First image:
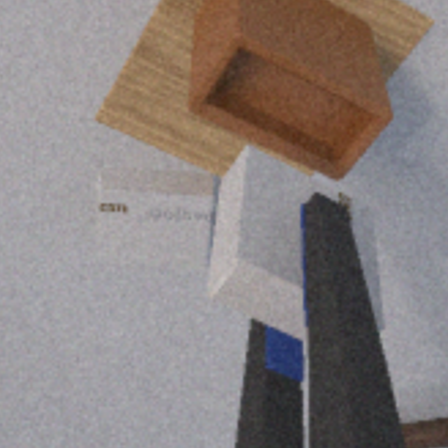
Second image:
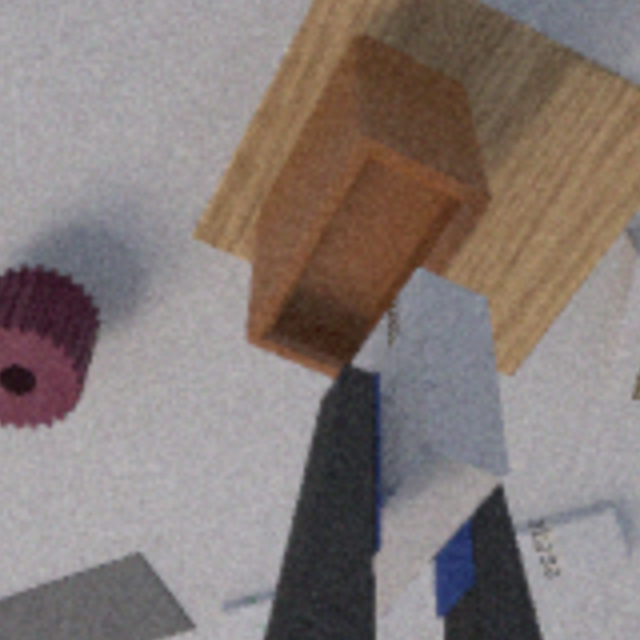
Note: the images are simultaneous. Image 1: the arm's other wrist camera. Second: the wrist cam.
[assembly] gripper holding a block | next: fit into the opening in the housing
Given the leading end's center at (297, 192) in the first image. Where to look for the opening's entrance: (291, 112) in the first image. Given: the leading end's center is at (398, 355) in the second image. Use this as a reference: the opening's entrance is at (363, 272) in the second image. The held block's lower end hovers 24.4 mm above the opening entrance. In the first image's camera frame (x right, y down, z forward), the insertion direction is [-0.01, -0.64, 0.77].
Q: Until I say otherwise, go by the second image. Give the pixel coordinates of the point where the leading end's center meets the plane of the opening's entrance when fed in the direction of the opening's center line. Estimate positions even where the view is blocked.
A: (391, 270)
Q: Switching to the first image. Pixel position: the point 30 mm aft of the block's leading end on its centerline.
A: (296, 288)
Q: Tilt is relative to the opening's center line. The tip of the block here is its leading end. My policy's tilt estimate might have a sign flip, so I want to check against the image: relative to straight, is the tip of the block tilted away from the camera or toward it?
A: The tip is tilted away from the camera.
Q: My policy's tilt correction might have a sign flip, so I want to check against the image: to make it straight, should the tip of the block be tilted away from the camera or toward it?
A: The tip should be tilted toward the camera.
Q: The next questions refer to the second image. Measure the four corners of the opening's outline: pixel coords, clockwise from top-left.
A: (373, 162), (464, 205), (355, 370), (270, 334)
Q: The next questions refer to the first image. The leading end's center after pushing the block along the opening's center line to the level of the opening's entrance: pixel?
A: (291, 128)
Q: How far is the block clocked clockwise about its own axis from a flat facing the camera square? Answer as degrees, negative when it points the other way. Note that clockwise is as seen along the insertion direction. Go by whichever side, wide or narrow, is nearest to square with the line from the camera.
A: 32
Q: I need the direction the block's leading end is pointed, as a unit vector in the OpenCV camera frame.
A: [0.05, -0.61, 0.79]
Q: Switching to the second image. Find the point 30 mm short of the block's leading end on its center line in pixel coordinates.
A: (402, 498)
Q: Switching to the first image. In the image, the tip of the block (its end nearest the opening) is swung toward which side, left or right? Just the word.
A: right
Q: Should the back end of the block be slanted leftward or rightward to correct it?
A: It should be slanted rightward.
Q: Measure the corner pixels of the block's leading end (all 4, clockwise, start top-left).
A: (249, 146), (367, 207), (341, 236), (225, 178)
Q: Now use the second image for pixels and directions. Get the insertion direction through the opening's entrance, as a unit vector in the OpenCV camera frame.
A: [0.00, -0.58, 0.82]
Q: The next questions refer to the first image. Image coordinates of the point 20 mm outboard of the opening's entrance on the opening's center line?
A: (296, 163)
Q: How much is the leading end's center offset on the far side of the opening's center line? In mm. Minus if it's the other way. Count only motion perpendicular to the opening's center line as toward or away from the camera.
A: 5
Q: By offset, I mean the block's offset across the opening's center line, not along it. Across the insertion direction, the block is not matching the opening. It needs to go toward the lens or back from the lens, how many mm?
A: Toward the lens, 5 mm.
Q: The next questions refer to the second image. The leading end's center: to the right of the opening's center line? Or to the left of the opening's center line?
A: right
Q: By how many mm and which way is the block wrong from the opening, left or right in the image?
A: 5 mm right
